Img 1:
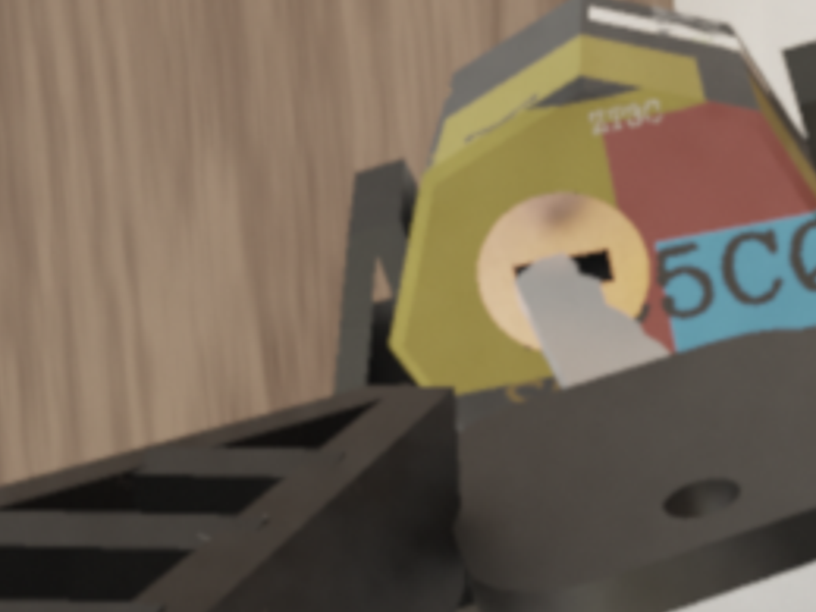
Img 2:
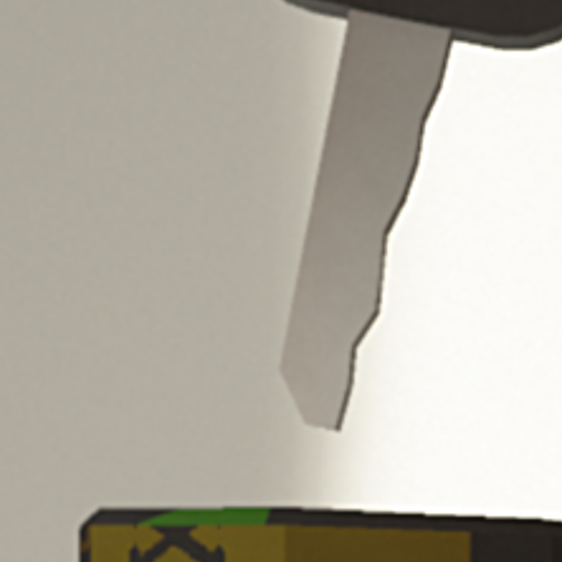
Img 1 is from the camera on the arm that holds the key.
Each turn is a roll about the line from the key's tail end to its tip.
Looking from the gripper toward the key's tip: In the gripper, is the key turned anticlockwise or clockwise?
anticlockwise
